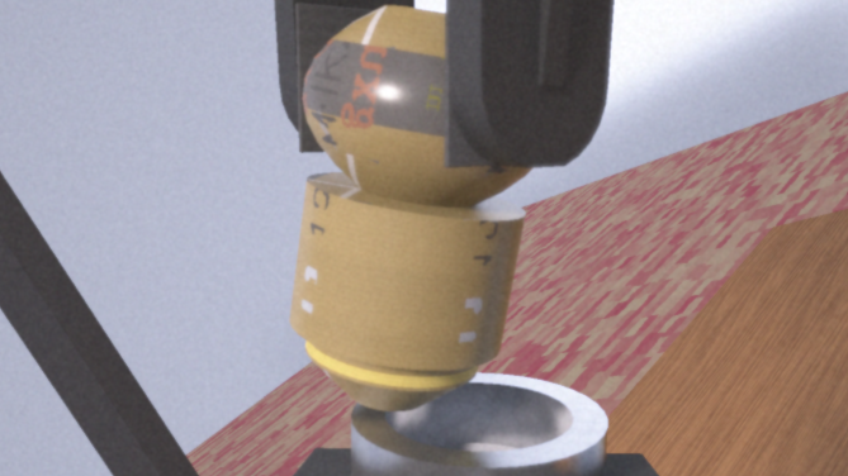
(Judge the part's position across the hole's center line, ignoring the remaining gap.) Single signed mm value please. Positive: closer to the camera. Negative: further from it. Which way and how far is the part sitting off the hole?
-3.8
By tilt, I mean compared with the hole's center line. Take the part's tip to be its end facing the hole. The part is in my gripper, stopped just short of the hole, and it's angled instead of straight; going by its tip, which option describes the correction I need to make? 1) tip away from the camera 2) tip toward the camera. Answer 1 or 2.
2
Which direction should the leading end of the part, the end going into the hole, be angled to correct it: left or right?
right
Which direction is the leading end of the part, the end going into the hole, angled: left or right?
left
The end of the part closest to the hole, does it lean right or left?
It leans left.
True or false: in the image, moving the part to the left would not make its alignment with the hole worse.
False
